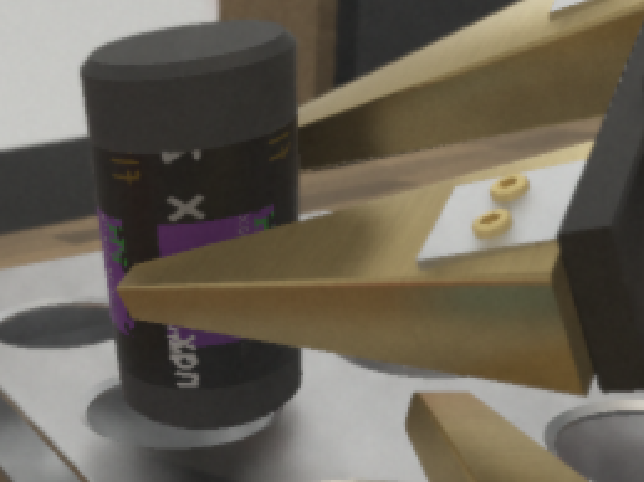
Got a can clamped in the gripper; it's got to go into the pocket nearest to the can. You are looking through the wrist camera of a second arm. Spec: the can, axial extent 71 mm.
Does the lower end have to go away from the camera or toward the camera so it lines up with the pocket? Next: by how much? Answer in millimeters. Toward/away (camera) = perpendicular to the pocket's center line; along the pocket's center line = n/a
Toward, 1 mm

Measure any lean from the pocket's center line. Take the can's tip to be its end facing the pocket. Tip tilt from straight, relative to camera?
6° away from the camera.

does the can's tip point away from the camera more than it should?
yes

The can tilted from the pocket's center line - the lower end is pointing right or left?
Right

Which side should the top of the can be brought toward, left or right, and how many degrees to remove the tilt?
Right, 3°

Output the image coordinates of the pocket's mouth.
(178, 402)

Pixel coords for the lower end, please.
(211, 388)

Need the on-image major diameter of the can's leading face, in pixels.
161 px

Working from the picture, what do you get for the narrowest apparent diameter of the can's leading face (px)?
78 px

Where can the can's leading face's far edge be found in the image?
(208, 351)

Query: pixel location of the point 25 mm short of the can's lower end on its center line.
(203, 280)

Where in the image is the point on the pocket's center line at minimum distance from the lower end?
(178, 391)

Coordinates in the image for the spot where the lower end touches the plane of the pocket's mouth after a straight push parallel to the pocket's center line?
(211, 399)
